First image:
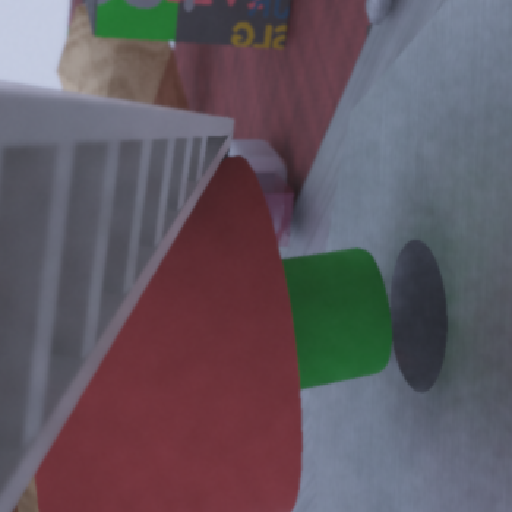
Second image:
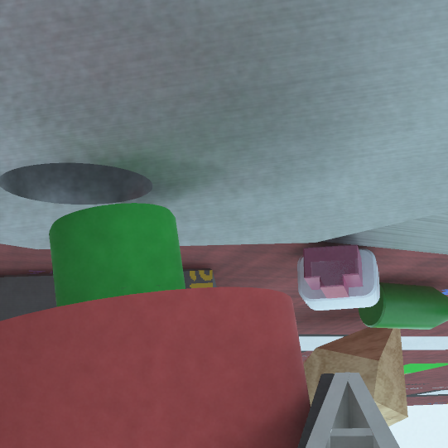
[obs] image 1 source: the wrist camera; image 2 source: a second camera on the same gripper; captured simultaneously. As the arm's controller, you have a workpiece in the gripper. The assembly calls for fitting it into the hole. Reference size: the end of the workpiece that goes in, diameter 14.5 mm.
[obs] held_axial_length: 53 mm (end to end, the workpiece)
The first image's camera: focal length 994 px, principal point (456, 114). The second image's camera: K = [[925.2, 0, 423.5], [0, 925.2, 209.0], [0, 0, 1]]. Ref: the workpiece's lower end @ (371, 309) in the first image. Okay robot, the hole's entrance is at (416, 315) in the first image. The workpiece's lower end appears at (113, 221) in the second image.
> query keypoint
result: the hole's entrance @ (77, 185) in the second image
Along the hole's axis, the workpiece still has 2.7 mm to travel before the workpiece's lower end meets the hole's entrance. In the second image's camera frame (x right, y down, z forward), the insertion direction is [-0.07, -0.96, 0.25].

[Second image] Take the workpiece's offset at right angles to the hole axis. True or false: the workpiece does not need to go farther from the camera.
True

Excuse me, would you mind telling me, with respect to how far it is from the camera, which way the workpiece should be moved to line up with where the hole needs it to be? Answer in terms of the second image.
Nearer the camera

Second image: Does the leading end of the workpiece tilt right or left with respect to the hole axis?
left

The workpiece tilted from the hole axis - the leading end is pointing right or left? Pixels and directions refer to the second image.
left

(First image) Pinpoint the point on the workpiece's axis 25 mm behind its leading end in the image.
(145, 349)

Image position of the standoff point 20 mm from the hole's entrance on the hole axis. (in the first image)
(234, 325)

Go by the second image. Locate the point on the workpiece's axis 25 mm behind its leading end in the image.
(139, 431)

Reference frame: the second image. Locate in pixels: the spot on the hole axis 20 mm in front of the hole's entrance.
(72, 362)

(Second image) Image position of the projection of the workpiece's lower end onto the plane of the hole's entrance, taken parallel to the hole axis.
(113, 199)

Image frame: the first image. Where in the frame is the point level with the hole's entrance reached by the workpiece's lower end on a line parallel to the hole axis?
(393, 308)
